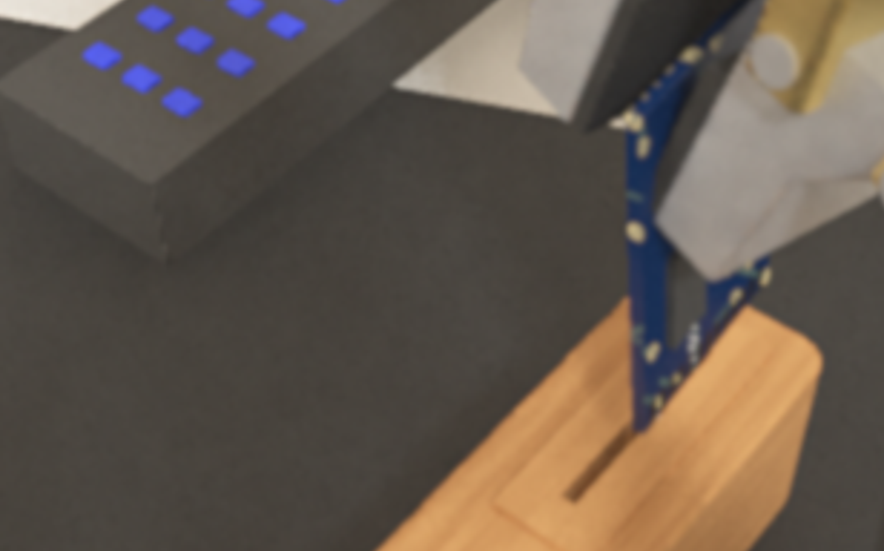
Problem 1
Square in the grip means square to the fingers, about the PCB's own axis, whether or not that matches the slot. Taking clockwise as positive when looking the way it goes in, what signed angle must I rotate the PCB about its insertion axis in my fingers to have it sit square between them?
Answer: 18°
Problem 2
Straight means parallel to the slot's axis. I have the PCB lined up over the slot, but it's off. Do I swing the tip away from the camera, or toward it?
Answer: Away from the camera.
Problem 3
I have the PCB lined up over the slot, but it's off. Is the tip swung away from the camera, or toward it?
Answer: Toward the camera.
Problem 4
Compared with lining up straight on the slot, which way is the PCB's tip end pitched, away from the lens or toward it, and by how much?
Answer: Toward the lens, 3°
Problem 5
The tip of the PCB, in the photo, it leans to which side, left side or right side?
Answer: right
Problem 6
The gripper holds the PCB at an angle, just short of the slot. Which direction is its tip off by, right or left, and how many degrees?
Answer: Right, 5 degrees
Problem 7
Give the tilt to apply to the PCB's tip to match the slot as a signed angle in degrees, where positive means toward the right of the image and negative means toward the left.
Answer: -5°
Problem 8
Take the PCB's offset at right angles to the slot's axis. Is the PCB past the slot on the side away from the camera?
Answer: Yes
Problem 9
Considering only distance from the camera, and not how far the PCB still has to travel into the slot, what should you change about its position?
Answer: Move it closer to the camera
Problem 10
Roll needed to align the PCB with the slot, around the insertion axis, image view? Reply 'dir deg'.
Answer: cw 3
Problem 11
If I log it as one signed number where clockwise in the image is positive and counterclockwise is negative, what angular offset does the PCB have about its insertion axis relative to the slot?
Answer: -3°
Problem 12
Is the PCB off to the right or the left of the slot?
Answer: It's off to the right.
